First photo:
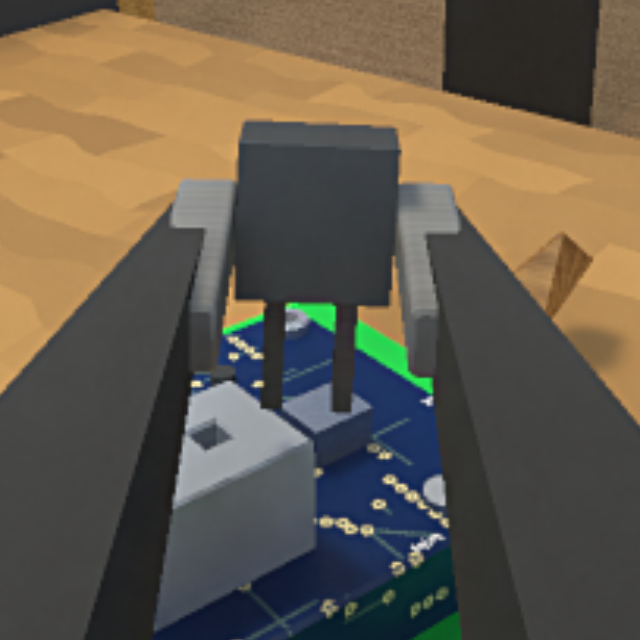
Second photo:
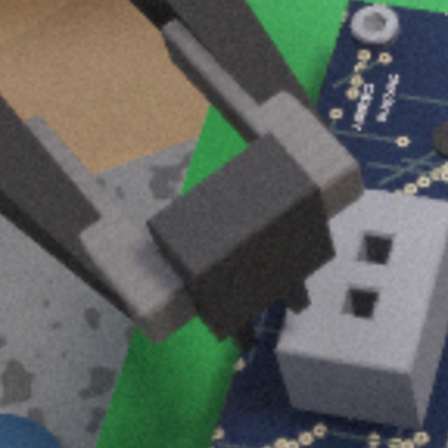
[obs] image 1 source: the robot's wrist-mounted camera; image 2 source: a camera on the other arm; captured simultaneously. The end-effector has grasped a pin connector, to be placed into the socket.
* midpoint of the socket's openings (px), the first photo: (182, 446)
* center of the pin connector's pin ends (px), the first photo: (306, 406)
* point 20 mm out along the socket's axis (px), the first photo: (173, 294)
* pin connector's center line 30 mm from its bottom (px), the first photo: (318, 156)
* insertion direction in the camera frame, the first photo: [0.01, 0.93, 0.37]
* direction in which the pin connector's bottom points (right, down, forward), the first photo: [-0.05, 0.96, 0.27]
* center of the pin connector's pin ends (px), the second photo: (271, 322)
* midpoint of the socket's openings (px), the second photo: (366, 274)
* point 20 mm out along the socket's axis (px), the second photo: (347, 186)
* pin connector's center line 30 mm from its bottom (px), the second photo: (235, 214)
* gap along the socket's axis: 5.0 mm
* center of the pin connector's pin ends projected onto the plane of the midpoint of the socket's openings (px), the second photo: (278, 342)
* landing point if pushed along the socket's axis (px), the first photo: (306, 442)
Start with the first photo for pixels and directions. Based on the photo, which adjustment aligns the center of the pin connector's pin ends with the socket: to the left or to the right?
left
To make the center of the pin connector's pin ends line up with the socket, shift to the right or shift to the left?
left
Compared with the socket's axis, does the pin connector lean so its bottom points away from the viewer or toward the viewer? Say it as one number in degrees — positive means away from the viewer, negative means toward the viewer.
-6
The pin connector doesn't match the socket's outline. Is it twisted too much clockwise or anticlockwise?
clockwise
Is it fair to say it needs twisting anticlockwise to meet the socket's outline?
Yes
